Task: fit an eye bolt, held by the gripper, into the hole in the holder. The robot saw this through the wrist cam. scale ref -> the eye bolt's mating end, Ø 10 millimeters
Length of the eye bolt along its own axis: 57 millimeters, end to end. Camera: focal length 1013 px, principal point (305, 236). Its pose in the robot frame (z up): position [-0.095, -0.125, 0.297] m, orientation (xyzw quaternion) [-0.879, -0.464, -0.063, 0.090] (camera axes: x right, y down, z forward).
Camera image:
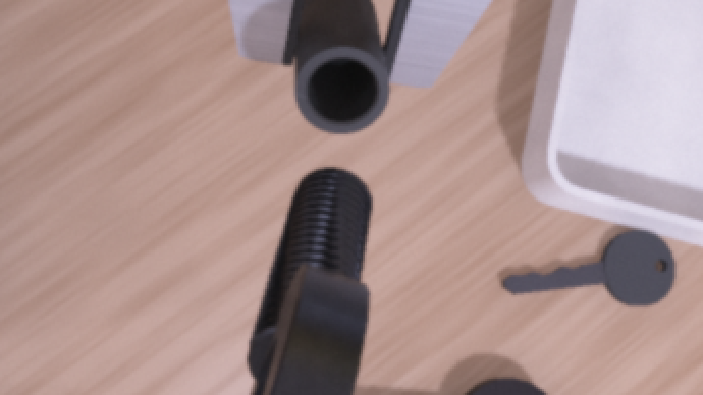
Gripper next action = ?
Swing the eye bolt's tail end 8° right, pivoting on its tip. Shift the eye bolt 2.3 mm right and 0.6 mm closer to the camera. Then push it straight in.

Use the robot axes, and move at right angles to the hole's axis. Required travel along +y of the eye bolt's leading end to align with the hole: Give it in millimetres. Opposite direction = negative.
2.1

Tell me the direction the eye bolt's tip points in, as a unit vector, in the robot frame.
[-0.34, 0.59, -0.73]

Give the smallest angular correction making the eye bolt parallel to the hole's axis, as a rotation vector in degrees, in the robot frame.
[-6, 3, 5]

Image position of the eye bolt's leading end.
(333, 200)

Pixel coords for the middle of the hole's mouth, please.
(342, 91)

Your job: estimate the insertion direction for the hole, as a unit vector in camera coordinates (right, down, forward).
[-0.01, -0.54, 0.84]

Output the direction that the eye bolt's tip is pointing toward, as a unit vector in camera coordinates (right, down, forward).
[0.14, -0.54, 0.83]

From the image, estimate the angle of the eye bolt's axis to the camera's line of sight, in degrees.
31

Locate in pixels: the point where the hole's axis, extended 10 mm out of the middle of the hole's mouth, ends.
(345, 122)

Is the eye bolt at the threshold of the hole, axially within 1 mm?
no

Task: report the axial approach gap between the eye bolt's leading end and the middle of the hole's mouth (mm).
29.8

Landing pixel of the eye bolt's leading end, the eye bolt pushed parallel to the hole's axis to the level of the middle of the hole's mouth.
(326, 96)

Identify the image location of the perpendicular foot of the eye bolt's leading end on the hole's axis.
(351, 195)

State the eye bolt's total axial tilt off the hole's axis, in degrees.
8
